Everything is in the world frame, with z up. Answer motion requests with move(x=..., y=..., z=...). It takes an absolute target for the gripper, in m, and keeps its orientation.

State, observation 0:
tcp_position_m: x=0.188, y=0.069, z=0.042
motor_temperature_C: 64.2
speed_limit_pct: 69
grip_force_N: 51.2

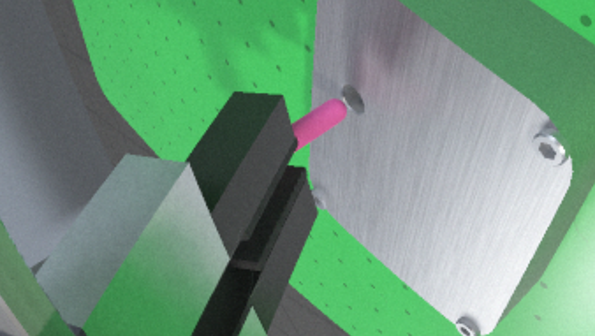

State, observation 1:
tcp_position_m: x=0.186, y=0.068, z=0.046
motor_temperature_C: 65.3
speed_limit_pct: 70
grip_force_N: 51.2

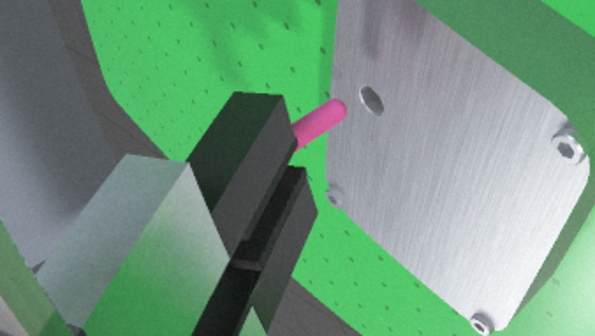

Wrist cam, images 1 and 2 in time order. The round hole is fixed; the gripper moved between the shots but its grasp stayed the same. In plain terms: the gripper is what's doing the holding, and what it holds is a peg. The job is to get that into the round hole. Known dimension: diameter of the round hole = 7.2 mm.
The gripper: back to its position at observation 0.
move(x=0.188, y=0.069, z=0.042)

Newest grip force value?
51.2 N
